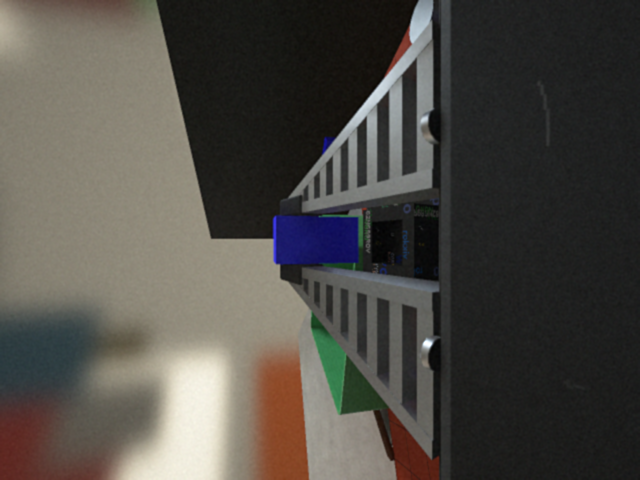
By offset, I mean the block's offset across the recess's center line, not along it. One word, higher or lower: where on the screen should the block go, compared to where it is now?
lower
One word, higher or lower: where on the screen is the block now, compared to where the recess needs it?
higher
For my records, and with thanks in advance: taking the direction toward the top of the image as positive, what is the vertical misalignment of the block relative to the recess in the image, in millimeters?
+1 mm
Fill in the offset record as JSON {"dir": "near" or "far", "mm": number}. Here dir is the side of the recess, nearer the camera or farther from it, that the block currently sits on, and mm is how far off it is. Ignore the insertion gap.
{"dir": "near", "mm": 14}
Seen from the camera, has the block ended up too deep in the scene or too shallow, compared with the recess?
Too shallow
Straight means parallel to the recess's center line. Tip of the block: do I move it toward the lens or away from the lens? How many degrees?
Away from the lens, 18.6°
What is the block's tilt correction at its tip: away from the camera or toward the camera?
The tip needs 18.6° away from the camera.
